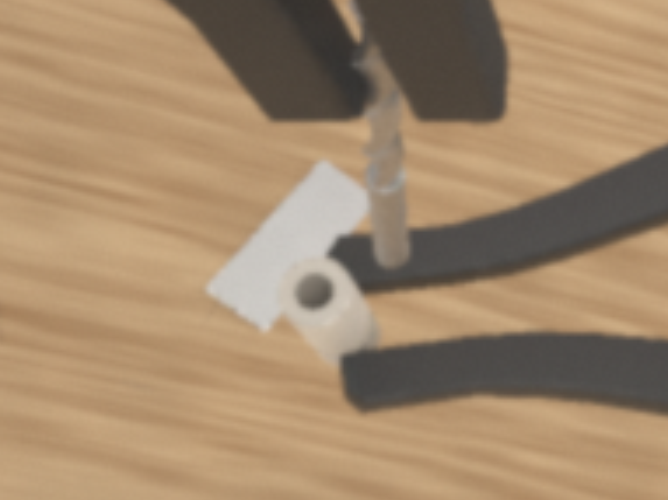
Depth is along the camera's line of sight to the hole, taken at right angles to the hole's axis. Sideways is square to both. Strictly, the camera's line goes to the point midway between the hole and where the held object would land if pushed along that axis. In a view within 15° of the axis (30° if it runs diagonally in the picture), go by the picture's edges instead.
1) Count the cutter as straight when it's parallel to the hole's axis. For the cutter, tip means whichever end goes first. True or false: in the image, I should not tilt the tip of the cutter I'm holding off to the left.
True
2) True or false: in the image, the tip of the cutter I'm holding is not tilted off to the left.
False
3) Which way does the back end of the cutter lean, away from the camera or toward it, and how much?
Toward the camera, 4.6 degrees.
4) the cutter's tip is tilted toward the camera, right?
no
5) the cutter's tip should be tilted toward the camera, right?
yes
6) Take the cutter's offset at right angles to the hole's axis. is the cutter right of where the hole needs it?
yes
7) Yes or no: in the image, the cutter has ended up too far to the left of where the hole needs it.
No
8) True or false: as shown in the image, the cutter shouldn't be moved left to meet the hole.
False
